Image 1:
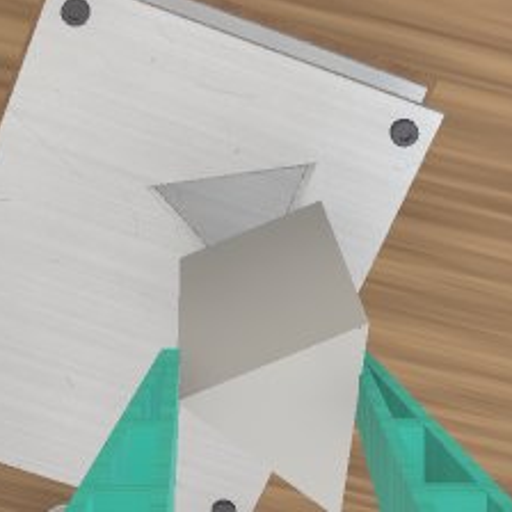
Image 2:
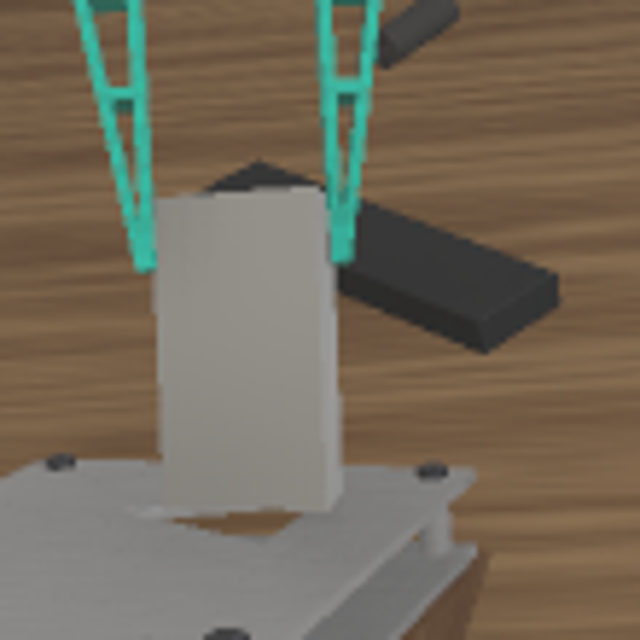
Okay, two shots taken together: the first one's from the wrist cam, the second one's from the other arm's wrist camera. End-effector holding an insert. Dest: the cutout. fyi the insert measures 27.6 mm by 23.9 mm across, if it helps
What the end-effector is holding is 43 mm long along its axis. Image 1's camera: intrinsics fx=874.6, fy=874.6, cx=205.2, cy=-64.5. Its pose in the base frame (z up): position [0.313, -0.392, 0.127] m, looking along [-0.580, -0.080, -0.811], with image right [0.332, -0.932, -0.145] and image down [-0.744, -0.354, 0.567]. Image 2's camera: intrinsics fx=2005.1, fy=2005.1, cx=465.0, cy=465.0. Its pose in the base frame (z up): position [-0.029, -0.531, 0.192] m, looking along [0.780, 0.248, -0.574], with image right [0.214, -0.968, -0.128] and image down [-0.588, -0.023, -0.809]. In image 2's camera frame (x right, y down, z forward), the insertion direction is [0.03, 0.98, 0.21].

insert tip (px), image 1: (267, 268)
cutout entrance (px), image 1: (237, 219)
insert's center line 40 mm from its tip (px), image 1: (292, 402)
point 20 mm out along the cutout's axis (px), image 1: (242, 286)
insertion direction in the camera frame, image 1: [0.00, -0.22, 0.98]
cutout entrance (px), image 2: (240, 513)
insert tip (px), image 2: (277, 504)
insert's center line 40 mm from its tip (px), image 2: (266, 215)
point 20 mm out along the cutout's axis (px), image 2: (232, 375)
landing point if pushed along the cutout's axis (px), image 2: (279, 524)
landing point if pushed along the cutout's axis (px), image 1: (265, 258)
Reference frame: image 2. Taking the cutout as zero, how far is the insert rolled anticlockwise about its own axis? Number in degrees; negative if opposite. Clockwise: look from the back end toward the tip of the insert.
14
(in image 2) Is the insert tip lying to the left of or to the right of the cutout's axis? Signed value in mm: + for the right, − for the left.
5.3
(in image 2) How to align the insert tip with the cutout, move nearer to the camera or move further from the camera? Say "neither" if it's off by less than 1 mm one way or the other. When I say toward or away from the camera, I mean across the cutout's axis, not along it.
further
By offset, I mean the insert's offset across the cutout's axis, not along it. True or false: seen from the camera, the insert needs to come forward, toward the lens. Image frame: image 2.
False
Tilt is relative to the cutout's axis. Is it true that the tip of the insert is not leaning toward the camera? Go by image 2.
No
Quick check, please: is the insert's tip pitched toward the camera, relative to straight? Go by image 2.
Yes
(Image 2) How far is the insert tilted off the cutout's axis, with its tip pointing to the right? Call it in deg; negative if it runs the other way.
-1
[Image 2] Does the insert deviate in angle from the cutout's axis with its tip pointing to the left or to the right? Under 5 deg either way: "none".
none
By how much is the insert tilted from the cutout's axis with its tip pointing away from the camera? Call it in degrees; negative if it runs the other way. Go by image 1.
8
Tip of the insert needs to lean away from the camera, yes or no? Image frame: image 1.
No
